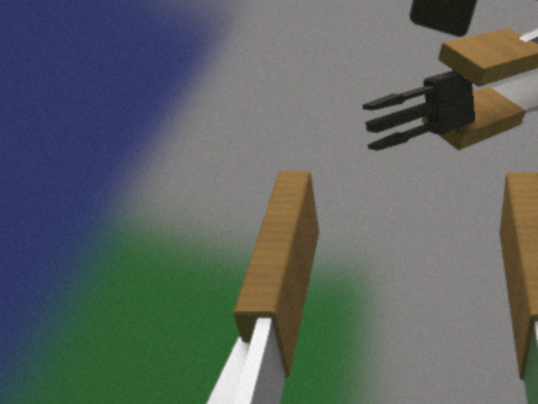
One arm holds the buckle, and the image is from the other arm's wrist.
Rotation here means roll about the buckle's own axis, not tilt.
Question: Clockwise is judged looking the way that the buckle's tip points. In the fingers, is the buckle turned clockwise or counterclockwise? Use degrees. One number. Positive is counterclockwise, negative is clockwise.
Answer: -26
